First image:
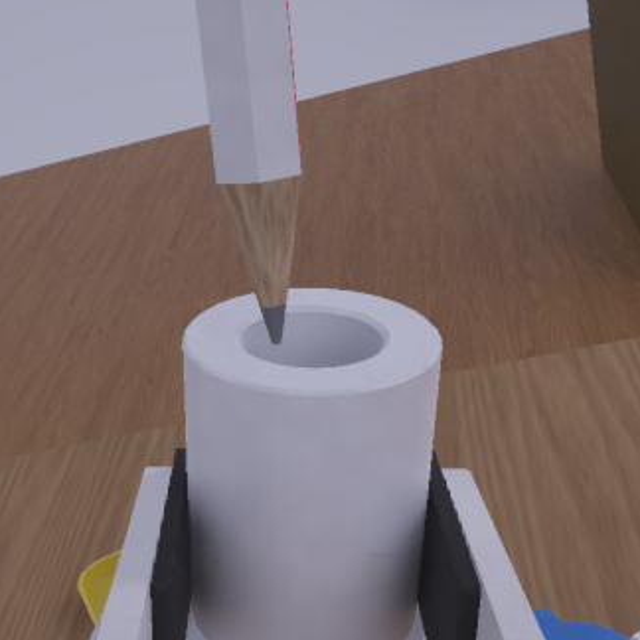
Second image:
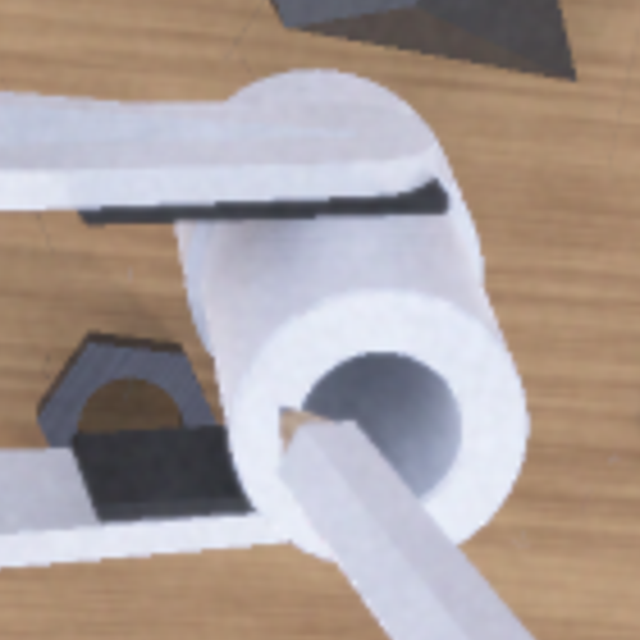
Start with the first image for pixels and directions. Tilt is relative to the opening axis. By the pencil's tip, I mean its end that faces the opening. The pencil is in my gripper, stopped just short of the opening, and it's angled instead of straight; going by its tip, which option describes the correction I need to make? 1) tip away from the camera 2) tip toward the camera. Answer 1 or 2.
1

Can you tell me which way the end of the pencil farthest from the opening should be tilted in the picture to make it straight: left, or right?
Right

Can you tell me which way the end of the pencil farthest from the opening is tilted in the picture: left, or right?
Left

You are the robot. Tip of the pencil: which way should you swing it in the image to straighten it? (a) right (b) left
b

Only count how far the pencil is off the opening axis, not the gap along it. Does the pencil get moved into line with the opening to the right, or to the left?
right

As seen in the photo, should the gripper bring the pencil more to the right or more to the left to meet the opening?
It should bring it more to the right.

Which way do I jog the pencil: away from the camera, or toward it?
away

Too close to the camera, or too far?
Too close.

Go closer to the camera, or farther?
Farther.
